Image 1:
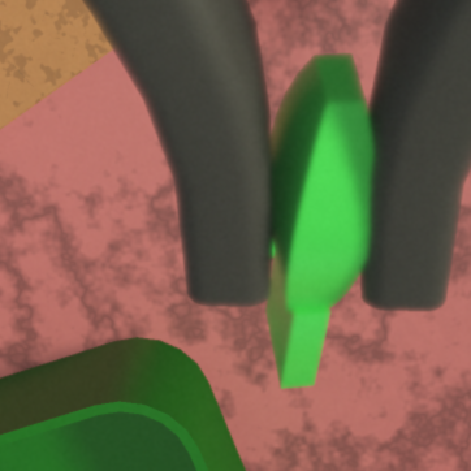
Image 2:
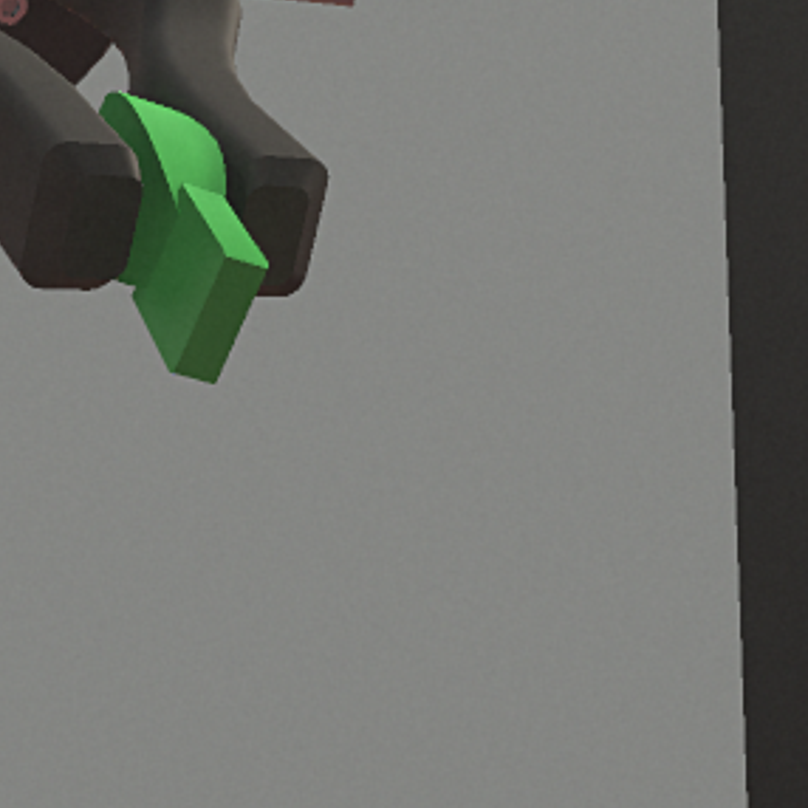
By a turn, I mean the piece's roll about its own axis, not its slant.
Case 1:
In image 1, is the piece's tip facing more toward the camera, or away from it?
away
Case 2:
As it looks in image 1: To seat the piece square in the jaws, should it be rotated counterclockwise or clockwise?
clockwise
